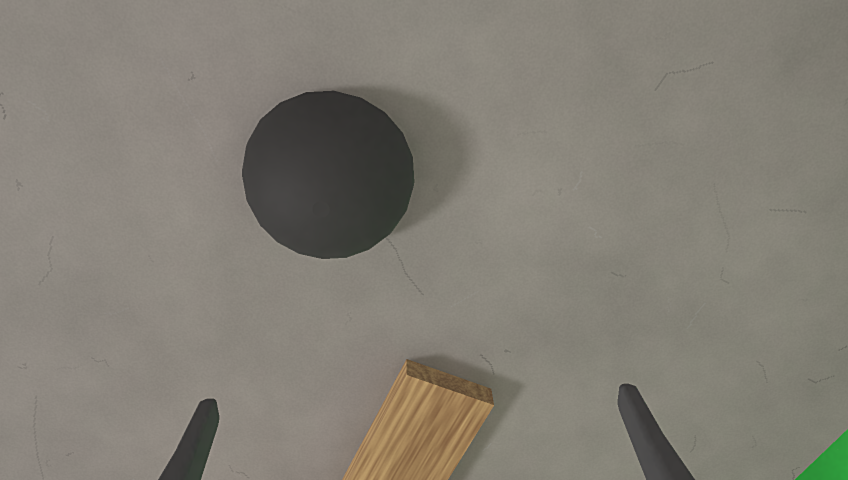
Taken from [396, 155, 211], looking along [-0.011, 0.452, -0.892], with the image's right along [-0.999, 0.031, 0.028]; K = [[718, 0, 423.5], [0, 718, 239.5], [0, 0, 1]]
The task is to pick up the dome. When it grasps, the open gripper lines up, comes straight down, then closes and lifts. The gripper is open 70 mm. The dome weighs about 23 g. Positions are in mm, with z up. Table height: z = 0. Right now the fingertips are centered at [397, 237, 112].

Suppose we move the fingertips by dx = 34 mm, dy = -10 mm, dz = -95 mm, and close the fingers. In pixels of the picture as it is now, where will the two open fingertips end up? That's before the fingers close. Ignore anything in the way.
[170, 165] and [415, 157]

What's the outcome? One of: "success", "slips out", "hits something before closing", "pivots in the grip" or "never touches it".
slips out

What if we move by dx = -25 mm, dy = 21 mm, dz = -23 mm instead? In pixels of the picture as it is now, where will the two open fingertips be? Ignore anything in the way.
[373, 409] and [695, 398]

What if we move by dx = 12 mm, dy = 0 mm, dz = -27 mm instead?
[190, 324] and [526, 312]
